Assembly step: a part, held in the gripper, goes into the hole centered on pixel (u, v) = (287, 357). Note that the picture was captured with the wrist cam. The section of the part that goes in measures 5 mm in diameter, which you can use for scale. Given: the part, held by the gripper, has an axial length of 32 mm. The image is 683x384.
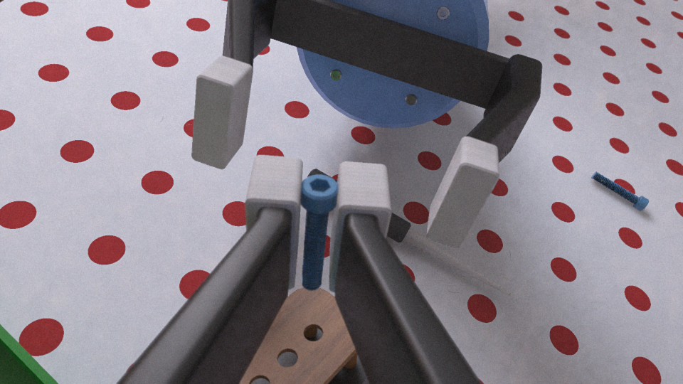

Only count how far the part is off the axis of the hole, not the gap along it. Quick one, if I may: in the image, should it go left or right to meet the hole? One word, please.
left
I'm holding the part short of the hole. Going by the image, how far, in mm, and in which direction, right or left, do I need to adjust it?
6.9 mm, left
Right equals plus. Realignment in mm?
-6.9 mm
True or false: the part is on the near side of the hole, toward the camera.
False
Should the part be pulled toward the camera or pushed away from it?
pulled
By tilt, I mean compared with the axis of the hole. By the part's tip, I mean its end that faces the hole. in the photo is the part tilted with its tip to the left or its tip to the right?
left
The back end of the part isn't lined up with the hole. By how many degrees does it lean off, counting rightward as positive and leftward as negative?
+3.3°
